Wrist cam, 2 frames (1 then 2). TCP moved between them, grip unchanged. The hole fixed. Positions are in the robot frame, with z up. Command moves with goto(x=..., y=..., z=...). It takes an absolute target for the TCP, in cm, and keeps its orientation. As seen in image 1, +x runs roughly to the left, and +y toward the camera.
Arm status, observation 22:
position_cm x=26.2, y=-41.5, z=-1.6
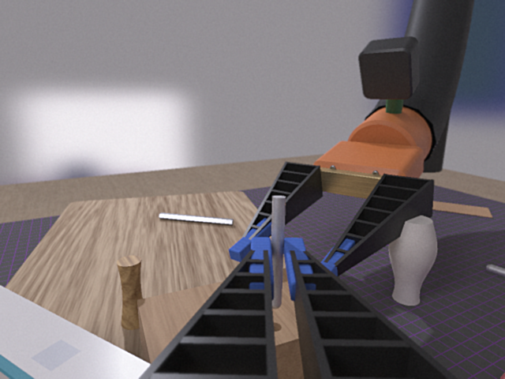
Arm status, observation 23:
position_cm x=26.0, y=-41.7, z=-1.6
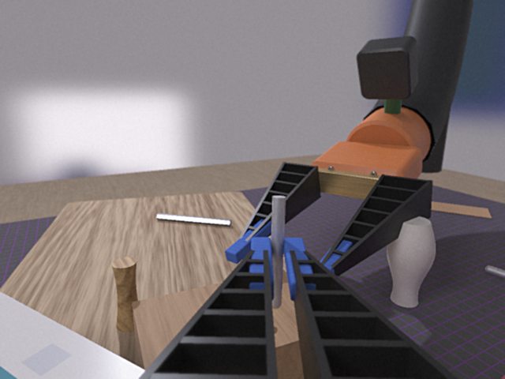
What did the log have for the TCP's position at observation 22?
x=26.2, y=-41.5, z=-1.6
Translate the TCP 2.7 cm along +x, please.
goto(x=28.7, y=-41.7, z=-1.6)
